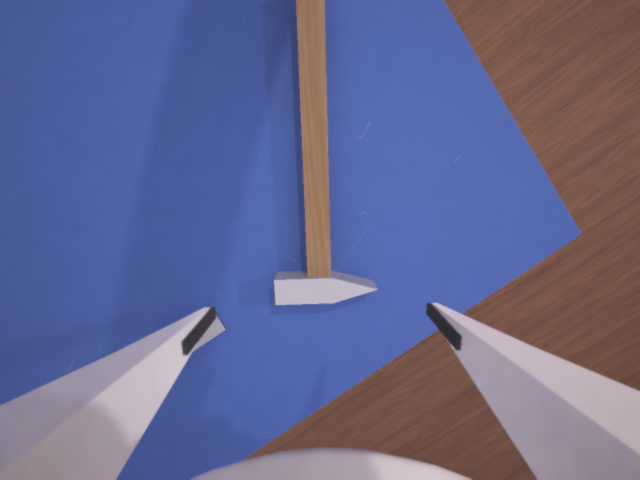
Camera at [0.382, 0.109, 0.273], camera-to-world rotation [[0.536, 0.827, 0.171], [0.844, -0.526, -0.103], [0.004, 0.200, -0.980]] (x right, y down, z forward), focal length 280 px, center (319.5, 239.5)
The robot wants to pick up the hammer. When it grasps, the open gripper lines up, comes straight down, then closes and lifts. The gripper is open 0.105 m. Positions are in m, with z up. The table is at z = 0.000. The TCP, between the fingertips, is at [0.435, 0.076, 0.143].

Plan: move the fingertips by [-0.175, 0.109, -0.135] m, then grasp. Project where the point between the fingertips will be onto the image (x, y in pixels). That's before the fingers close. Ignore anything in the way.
[317, 5]

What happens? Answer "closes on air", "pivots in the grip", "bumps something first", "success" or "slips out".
pivots in the grip

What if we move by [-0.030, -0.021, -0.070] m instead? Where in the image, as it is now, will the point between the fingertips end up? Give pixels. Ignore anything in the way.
[274, 250]

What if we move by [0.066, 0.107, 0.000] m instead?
[572, 306]

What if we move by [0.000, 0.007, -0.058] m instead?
[328, 268]

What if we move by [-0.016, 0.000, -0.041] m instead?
[307, 261]

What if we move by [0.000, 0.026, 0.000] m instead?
[365, 283]

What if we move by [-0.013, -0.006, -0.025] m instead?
[299, 278]

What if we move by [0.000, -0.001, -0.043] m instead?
[319, 281]

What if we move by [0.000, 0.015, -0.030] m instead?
[342, 274]
